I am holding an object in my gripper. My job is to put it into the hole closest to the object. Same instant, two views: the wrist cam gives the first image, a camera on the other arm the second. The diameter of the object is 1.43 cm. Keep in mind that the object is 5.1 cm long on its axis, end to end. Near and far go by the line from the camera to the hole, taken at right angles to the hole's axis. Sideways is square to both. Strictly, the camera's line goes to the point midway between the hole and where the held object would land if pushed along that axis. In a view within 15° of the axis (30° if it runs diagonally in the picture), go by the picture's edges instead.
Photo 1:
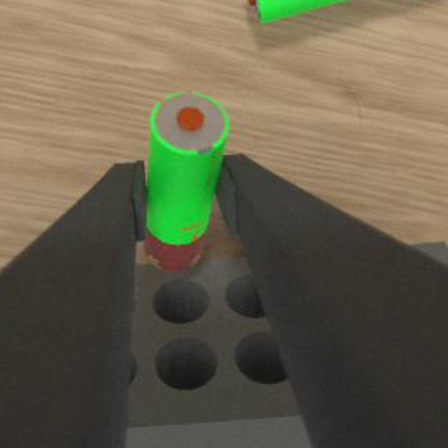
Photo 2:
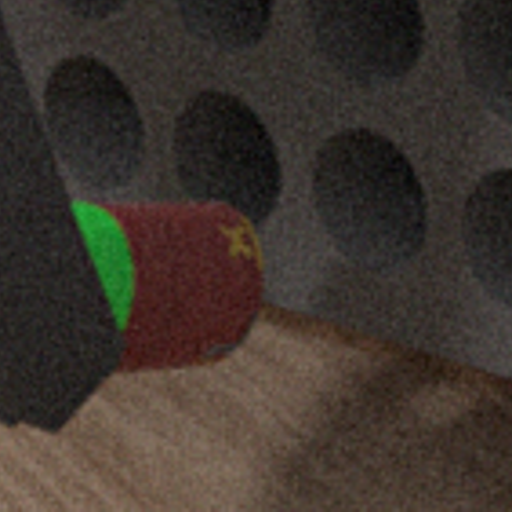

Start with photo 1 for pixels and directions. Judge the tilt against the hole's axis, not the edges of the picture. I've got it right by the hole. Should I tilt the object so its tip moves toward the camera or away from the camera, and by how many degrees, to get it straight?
Tip toward the camera, 19°
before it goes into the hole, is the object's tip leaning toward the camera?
no
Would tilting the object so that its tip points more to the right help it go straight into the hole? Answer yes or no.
yes
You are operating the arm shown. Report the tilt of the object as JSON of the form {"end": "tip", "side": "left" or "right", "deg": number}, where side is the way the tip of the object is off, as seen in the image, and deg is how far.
{"end": "tip", "side": "left", "deg": 6}
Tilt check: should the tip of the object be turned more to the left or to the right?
right
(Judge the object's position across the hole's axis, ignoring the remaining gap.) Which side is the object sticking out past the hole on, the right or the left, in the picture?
left
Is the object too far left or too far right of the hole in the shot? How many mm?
Left, 0.9 mm
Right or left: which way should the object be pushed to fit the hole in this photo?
It should be pushed to the right.
